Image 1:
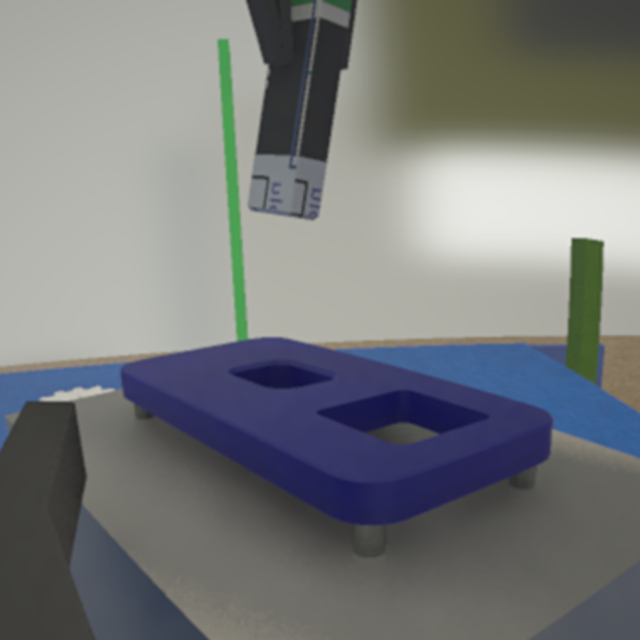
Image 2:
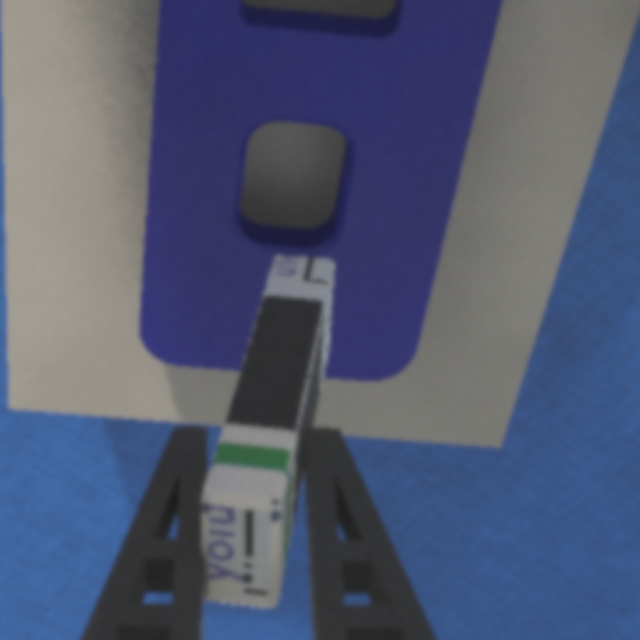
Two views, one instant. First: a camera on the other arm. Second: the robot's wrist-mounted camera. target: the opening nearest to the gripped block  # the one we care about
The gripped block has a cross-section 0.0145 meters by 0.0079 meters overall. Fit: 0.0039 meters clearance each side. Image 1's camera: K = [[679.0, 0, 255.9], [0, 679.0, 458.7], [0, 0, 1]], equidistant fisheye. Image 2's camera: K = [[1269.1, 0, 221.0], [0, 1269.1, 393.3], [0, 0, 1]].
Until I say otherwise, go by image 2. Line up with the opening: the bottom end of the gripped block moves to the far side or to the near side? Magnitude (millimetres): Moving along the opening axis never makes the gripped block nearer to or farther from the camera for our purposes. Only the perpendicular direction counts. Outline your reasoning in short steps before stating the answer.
Image 2: tip at [302, 301], opening at [293, 190]
Image 1: tip at [281, 215], opening at [281, 373]
Let g be the gap along the axis, d the offset away from image 2's camera, and s the offset to the right in image 2
s ≈ 0.5 mm
In image 2 it looks 14.9 mm out along the axis: 0.52 g + 0.86 d = 14.9
In image 1 it looks 32.0 mm out along the axis: 0.97 g + 0.18 d - 0.17 s = 32.0
Solving: g = 33.6 mm, d = -3.0 mm
So: Far side, 3.0 mm
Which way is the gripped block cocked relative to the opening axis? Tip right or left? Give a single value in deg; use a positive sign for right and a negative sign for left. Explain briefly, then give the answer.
Tip at [302, 301]
50 mm back along its center line: [243, 538]
If it were straight, that would be at [319, 584]
The difference has a component of 72.5 px left
At about 9.71 px/mm, that's 72.5 / 9.71 = 7.5 mm
Its tail end leans asin(7.5 / 50) = 9° that way, so its tip points right
So: 9
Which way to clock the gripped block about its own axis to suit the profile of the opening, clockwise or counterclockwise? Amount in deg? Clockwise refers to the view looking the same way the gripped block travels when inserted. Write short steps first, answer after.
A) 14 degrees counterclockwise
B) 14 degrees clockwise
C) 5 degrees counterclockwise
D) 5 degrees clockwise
Across its tip, its midline runs from [280, 299] to [325, 304]
Matched to the opening, that would run from [280, 297] to [325, 305]
So it's rolled about 5° counterclockwise
So: D
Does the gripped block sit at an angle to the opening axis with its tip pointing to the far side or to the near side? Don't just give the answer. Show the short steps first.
Tip at [302, 301]
50 mm back along its center line: [243, 538]
If it were straight, that would be at [319, 584]
The difference has a component of 42.0 px to the near side
At about 6.6 px/mm, that's 42.0 / 6.6 = 6.4 mm
Its tail end leans asin(6.4 / 50) = 7° that way, so its tip points to the far side
So: Far side
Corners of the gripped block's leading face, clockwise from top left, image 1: [251, 211], [273, 214], [313, 220], [290, 217]
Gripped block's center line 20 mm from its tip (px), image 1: [295, 119]
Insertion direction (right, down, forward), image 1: [0.06, 0.93, 0.37]
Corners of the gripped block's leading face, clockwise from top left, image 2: [281, 258], [327, 262], [322, 344], [278, 339]
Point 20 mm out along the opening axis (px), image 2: [297, 262]
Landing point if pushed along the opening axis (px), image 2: [295, 173]
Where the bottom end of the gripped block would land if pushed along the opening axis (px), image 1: [289, 375]
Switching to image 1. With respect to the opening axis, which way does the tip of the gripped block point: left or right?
Left
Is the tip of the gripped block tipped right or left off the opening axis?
Left
